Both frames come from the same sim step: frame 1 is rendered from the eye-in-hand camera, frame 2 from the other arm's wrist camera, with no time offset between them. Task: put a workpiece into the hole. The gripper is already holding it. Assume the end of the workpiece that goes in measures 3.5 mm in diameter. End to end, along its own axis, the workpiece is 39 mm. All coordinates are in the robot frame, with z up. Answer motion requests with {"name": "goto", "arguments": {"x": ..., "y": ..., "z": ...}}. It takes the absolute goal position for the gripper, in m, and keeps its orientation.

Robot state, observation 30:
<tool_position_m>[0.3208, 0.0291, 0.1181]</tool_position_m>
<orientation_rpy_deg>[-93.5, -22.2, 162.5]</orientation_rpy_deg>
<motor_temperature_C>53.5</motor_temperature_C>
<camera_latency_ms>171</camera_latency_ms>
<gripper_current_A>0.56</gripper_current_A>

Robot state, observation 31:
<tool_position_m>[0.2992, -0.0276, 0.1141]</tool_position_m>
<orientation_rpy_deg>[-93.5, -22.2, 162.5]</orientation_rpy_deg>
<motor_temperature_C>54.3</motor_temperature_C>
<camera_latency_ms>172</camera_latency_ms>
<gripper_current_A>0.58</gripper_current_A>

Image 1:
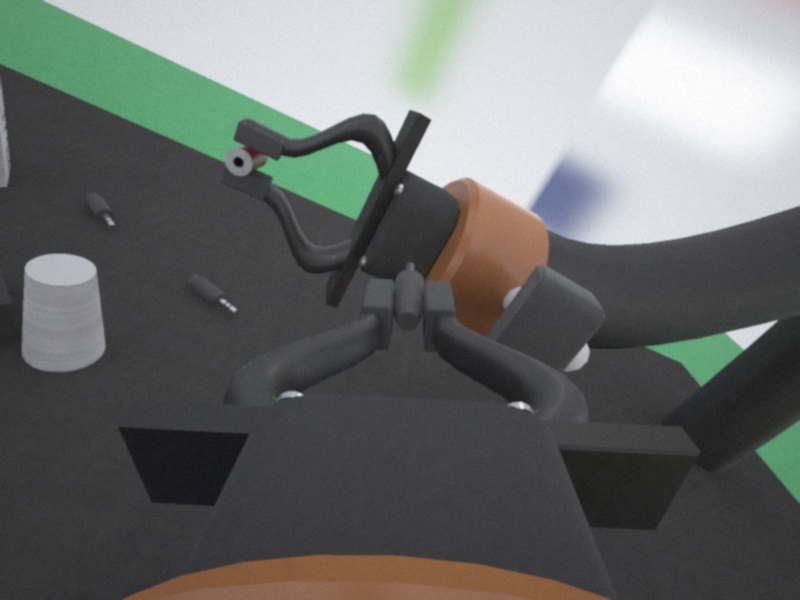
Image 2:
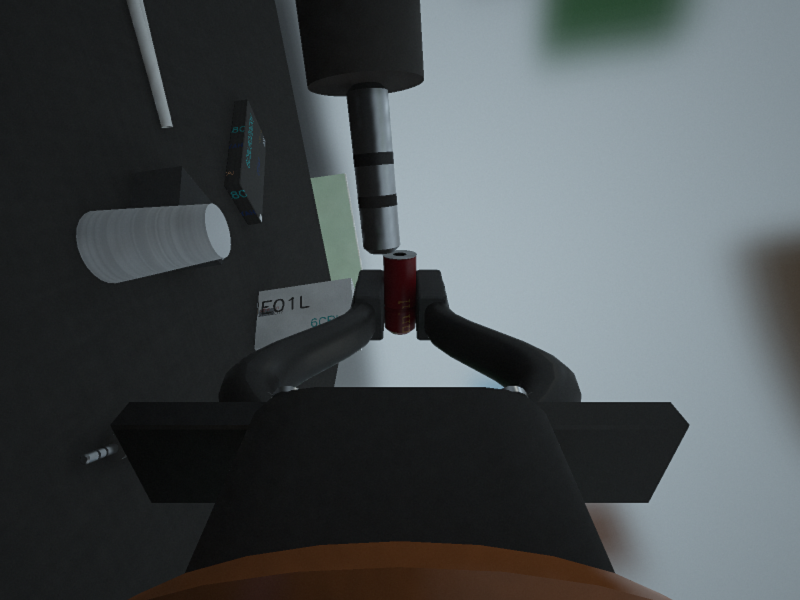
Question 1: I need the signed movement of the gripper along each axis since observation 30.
[-0.0216, -0.0567, -0.0040]
